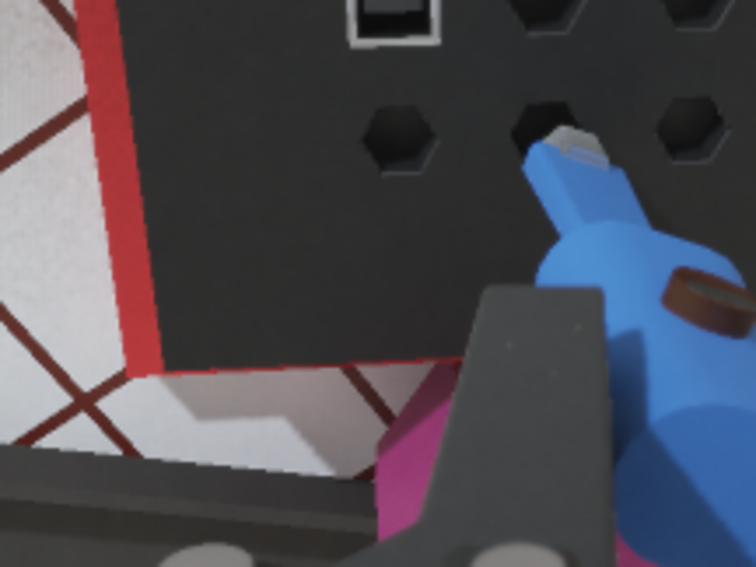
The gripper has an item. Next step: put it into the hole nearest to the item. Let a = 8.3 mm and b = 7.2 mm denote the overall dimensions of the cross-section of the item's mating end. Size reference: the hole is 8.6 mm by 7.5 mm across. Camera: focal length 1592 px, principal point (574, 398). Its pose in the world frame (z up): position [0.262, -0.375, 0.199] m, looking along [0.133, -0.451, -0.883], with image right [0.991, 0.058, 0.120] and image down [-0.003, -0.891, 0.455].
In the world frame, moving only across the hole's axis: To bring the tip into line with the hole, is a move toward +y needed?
yes

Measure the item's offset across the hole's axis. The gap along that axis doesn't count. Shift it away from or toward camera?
Toward

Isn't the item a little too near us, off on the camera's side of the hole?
No

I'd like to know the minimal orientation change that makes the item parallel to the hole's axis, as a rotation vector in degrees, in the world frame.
[2, -2, 0]

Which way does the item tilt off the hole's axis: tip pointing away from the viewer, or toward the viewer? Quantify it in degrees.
away, 1°

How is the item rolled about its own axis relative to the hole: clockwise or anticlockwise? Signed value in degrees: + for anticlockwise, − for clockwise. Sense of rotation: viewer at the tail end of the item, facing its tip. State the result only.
-22

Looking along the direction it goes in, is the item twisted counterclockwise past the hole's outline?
No.

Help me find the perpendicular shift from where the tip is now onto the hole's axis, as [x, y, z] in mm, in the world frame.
[-2.1, 2.1, 0.0]

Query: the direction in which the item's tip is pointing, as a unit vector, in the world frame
[-0.04, -0.03, -1.00]

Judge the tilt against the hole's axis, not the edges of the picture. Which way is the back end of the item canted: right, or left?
It's canted right.

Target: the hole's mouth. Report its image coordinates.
(547, 136)

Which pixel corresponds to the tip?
(565, 154)

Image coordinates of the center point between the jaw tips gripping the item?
(723, 422)

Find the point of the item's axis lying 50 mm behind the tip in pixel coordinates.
(651, 319)

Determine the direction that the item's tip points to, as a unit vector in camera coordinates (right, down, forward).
[-0.16, -0.43, 0.89]

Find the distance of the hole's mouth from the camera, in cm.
18.8 cm

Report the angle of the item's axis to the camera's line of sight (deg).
19°

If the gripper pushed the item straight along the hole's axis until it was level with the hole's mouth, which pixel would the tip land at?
(564, 153)

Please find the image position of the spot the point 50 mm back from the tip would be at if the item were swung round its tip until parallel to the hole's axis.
(629, 333)
